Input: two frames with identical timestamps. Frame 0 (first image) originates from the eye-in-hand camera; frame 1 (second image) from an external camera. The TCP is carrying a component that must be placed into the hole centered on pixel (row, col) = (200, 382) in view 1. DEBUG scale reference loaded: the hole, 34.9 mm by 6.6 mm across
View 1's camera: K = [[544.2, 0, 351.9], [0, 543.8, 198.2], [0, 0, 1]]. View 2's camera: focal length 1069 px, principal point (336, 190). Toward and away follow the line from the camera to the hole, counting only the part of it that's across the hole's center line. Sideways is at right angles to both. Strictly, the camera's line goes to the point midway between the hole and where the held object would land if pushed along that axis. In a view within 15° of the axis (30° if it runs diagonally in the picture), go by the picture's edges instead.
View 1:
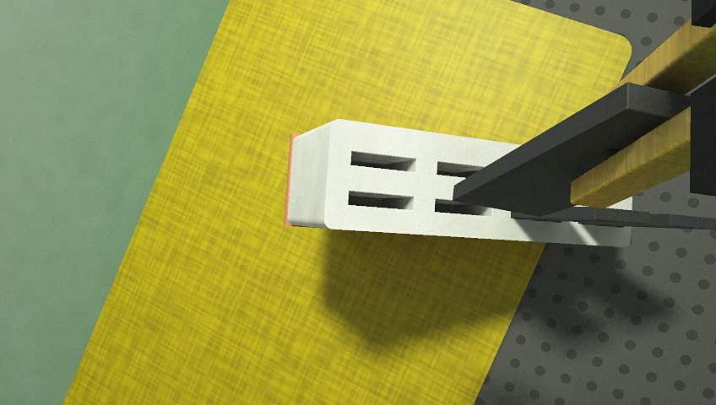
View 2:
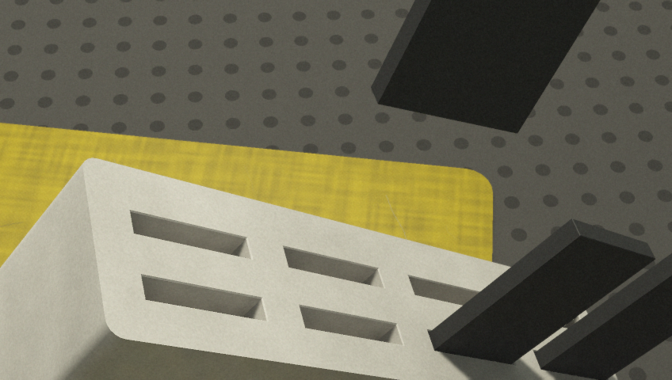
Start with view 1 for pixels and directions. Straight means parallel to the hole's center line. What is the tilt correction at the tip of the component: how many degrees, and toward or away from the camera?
11° toward the camera

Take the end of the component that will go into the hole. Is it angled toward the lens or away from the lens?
Away from the lens

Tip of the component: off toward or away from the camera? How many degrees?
Away, 11°

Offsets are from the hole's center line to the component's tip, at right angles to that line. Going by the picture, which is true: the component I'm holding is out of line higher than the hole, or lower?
lower

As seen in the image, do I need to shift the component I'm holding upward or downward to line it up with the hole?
upward

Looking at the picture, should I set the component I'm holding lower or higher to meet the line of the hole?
higher

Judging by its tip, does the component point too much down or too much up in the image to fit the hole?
down

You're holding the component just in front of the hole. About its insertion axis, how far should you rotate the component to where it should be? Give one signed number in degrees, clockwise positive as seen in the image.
-7°

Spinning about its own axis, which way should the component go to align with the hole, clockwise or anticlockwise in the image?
It should go anticlockwise.

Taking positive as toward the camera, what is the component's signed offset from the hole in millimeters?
-10.3 mm
